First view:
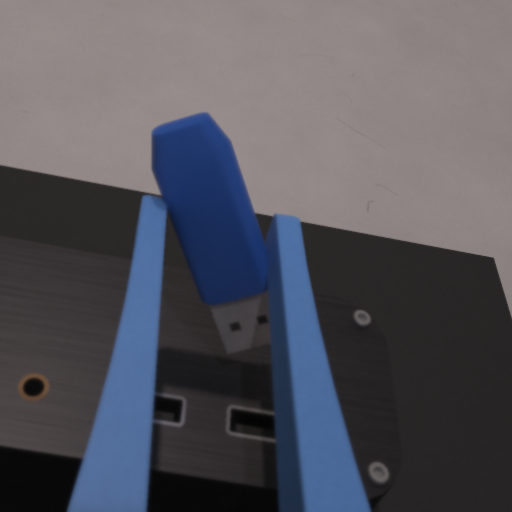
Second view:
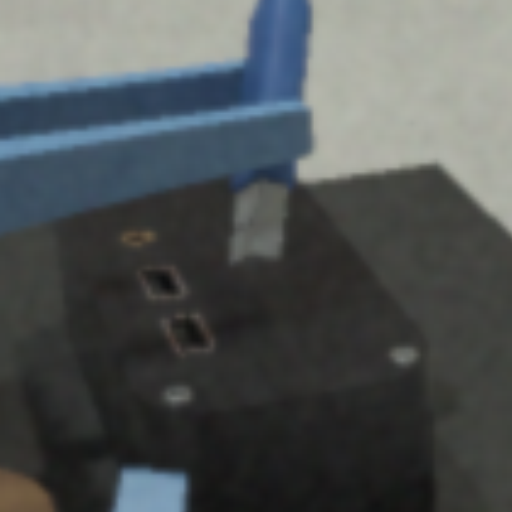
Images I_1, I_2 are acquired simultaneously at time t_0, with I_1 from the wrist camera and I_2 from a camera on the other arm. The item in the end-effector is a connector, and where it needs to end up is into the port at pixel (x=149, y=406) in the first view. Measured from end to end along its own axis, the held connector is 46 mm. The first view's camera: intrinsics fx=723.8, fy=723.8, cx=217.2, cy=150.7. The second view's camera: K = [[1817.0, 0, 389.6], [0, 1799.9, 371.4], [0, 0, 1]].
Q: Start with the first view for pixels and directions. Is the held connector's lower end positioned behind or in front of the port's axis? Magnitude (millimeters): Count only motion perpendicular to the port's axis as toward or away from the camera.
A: Behind, 15 mm
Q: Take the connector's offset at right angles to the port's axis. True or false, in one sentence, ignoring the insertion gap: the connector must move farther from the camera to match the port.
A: False, it must not move farther from the camera.
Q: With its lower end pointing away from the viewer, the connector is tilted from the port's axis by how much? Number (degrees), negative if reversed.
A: -13
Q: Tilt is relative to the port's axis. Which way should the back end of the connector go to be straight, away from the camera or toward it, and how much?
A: Toward the camera, 13 degrees.
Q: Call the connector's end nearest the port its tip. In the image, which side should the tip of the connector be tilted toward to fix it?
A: Left
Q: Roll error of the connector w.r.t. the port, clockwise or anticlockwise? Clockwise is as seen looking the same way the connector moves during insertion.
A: Anticlockwise
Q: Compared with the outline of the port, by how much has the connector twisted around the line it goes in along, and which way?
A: Anticlockwise, 4°.
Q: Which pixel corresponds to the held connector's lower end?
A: (257, 340)
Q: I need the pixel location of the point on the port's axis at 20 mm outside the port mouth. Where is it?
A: (165, 344)
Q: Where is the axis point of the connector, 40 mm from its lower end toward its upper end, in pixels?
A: (191, 154)
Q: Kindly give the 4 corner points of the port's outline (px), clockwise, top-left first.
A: (118, 389), (183, 400), (180, 423), (114, 412)
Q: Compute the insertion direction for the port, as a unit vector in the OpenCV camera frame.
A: [-0.19, 0.74, 0.64]
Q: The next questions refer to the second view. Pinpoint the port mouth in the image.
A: (162, 282)
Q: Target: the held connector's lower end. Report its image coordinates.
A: (254, 262)
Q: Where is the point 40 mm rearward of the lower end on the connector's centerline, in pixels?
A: (280, 19)
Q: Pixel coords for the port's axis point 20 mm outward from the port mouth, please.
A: (149, 170)
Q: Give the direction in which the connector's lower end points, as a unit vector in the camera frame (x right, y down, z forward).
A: [-0.10, 0.99, -0.12]
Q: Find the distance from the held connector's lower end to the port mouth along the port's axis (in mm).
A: 9 mm
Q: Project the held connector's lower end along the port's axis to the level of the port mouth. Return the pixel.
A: (258, 313)
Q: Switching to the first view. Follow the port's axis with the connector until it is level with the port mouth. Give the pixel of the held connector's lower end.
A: (246, 366)
